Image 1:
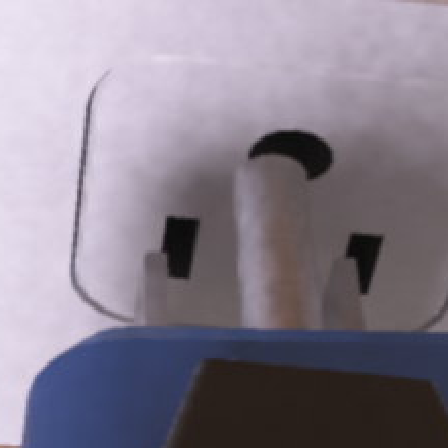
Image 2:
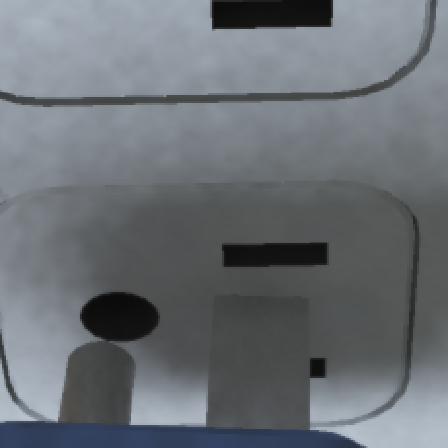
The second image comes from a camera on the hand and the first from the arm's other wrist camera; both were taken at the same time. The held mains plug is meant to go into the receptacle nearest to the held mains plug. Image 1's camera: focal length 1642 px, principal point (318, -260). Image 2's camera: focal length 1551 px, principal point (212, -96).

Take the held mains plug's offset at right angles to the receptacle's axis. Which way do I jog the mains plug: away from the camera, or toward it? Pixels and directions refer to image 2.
toward
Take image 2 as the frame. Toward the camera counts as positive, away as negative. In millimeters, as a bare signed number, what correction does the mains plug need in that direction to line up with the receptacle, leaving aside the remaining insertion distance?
2
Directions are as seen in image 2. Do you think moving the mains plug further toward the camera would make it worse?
No
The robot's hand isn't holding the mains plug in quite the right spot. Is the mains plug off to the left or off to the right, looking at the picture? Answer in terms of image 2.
It's off to the left.
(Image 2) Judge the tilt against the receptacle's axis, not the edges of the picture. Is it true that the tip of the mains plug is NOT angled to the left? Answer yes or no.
yes
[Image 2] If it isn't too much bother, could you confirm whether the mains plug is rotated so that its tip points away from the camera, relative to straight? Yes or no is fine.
Yes
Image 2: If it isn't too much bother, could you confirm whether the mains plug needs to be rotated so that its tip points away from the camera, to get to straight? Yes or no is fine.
No
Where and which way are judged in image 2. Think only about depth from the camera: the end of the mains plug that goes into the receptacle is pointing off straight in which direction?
Away from the camera
